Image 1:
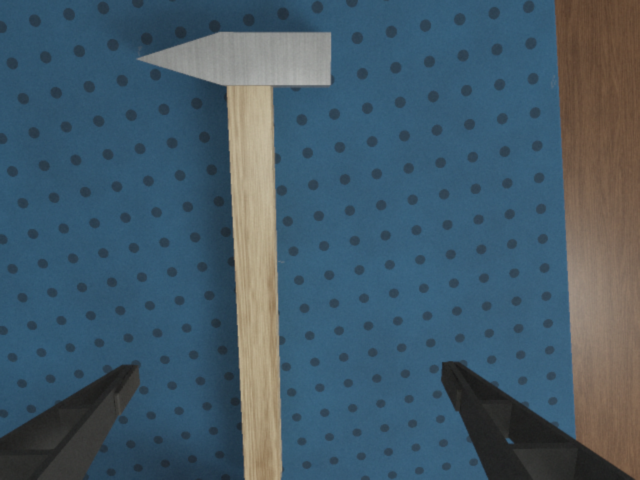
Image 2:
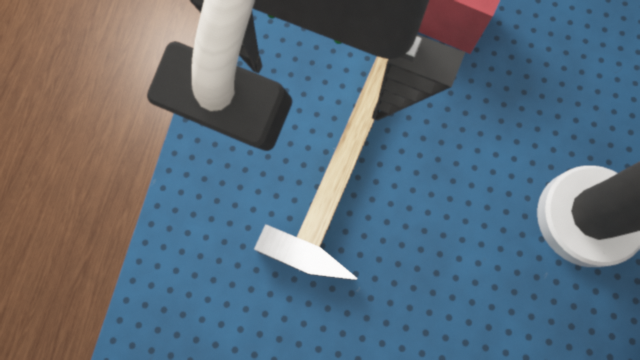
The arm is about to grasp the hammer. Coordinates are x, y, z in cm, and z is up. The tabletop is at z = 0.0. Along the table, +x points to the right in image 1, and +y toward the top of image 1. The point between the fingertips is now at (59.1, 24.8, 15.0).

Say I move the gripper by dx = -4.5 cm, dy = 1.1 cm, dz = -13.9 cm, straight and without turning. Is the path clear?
Yes

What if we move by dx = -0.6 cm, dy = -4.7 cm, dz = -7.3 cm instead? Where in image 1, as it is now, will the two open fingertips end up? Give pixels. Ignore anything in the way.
(192, 387) and (378, 385)

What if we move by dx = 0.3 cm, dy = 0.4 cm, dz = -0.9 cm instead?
(160, 346) and (445, 343)

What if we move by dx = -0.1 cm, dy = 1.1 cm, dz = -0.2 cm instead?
(136, 332) and (439, 329)
